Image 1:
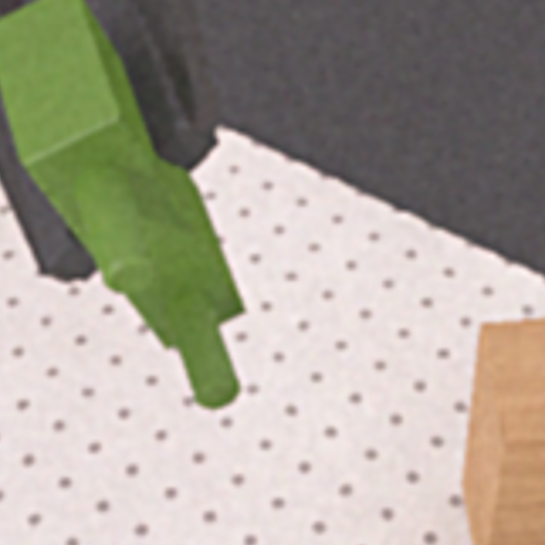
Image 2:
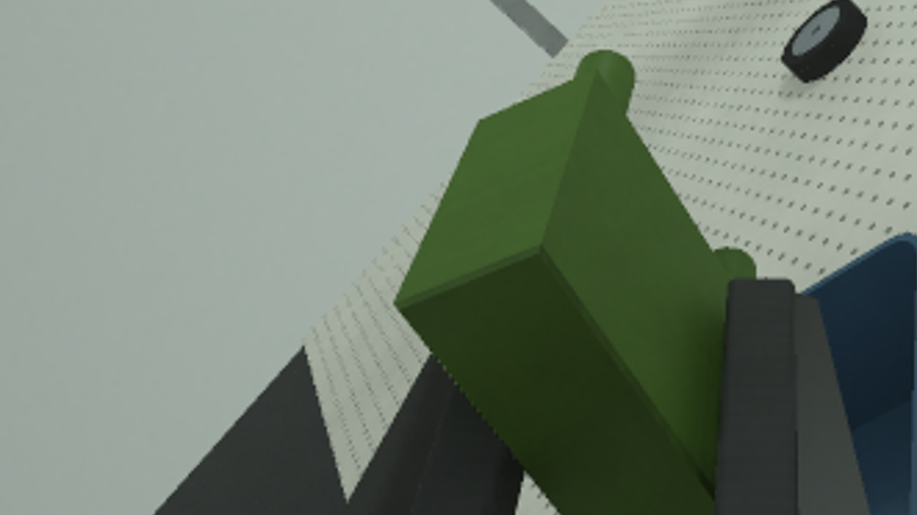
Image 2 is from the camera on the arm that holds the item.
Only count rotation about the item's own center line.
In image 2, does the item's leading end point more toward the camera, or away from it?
away
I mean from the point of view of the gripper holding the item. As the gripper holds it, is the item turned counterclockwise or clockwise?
counterclockwise
